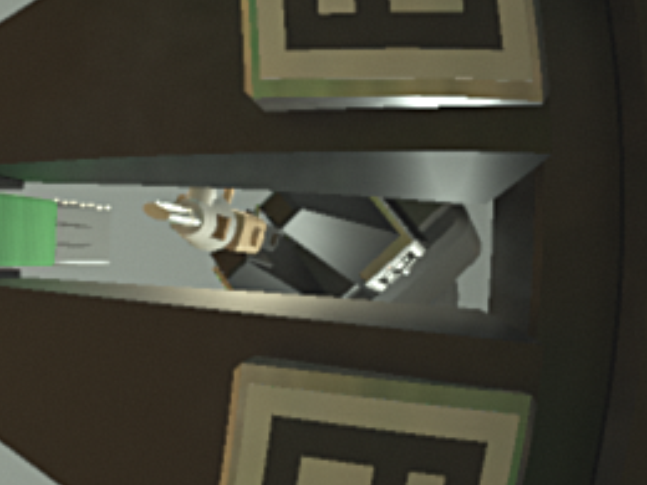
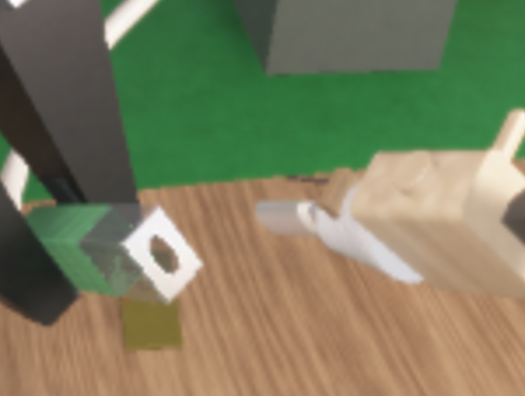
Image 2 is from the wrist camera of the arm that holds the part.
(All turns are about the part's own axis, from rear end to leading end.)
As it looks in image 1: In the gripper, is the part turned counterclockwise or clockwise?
Counterclockwise

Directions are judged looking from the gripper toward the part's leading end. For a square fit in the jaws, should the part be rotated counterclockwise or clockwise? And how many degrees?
31° counterclockwise

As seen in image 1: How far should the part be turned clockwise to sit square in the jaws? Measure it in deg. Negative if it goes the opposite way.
31

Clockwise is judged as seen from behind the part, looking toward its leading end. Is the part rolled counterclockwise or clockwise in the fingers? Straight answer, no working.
Clockwise
